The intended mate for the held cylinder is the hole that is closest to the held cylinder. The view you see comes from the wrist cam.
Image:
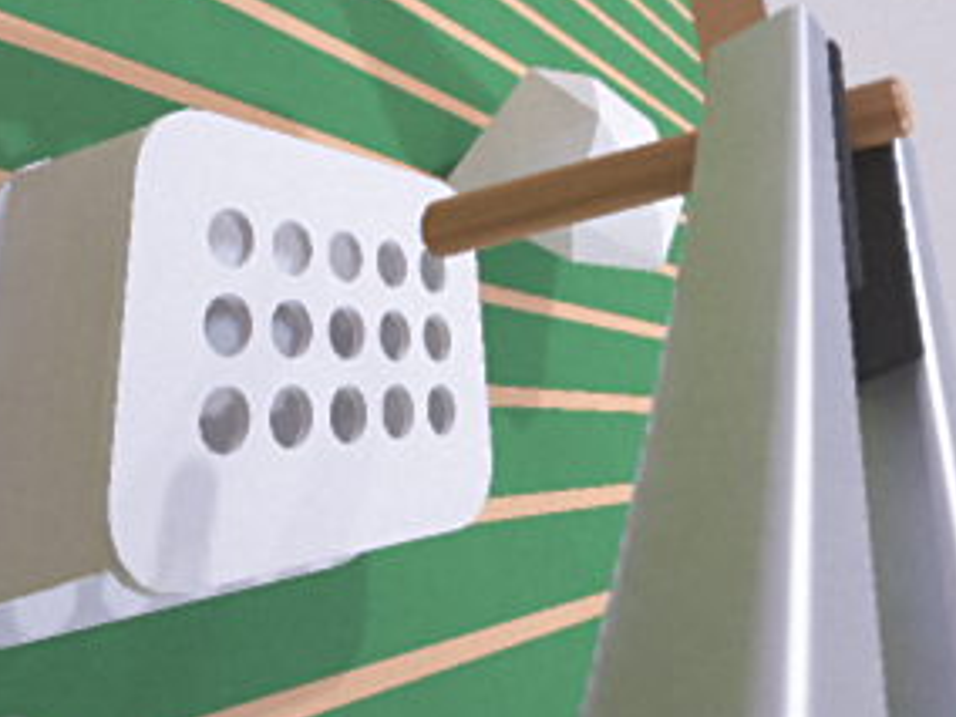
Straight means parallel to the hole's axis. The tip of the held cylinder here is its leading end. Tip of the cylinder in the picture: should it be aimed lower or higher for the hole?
lower
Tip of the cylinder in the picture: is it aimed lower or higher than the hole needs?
higher
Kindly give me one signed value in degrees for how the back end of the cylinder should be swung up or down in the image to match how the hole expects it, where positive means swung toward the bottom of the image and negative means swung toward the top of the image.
-3°
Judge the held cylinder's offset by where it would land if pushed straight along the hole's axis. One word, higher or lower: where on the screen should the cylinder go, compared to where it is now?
lower
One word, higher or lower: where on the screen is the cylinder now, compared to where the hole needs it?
higher
